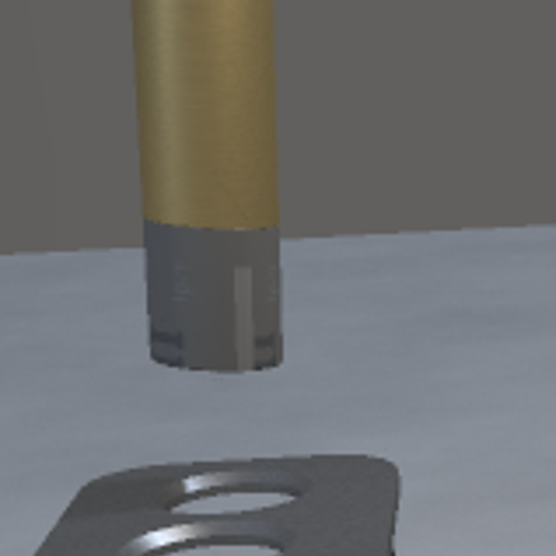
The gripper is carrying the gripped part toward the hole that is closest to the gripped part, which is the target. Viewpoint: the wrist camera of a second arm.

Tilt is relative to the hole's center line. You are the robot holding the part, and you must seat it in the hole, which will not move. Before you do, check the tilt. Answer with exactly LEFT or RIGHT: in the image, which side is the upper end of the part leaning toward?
RIGHT
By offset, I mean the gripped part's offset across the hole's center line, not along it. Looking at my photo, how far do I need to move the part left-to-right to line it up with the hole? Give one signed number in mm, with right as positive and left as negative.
-0.9 mm
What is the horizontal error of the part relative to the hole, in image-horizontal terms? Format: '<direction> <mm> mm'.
right 0.9 mm
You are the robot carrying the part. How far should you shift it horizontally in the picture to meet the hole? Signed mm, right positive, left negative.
-0.9 mm
